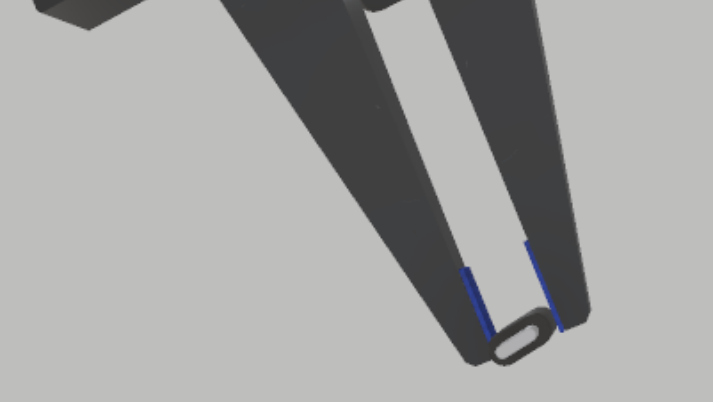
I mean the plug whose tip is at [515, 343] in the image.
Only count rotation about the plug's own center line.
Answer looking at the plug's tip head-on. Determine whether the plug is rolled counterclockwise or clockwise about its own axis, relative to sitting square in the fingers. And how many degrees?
Counterclockwise, 10 deg
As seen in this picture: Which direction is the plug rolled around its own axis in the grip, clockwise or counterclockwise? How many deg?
Counterclockwise, 10 deg
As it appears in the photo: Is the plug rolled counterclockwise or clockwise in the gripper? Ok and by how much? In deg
Counterclockwise, 10 deg
